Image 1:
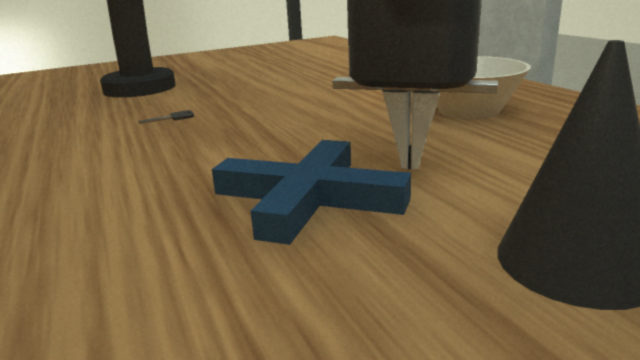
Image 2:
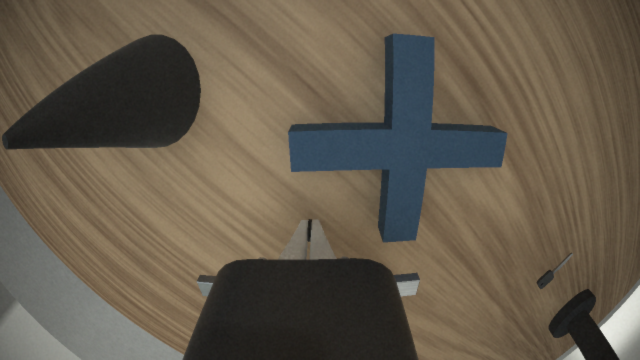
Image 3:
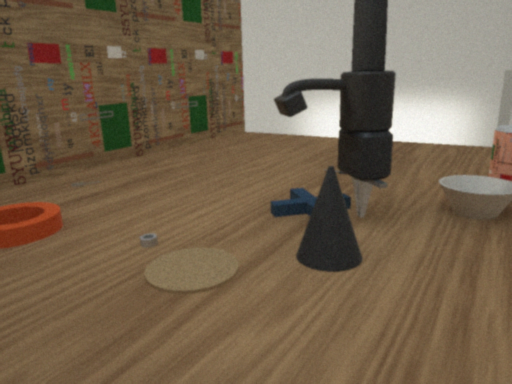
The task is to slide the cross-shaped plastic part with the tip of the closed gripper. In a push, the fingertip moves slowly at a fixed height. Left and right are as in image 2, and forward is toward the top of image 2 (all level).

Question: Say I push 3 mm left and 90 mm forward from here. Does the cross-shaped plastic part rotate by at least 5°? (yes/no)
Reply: yes
